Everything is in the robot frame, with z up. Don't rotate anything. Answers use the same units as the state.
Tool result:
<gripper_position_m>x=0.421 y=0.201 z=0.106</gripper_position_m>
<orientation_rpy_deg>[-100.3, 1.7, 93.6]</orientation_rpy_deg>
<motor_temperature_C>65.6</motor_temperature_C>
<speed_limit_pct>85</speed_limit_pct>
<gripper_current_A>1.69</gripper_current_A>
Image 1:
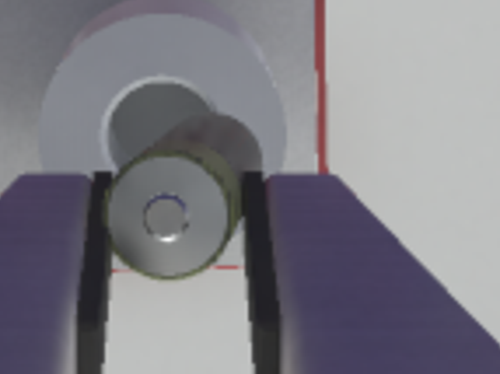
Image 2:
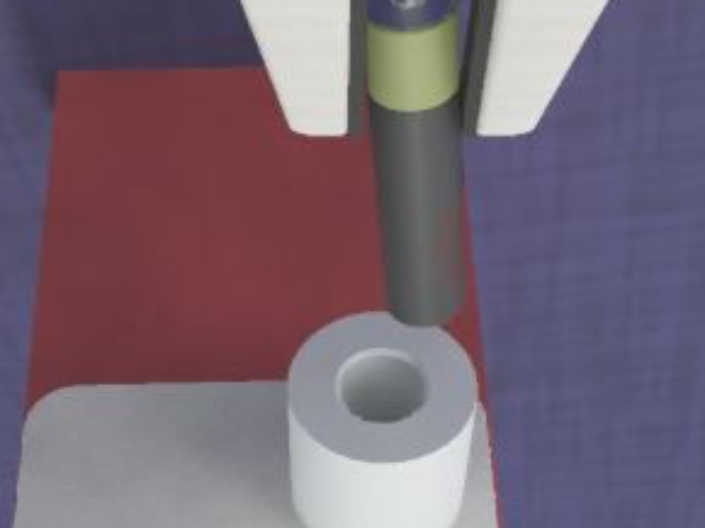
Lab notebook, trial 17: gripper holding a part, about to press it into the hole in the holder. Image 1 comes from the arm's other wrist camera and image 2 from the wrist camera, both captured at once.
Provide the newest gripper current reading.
1.69 A
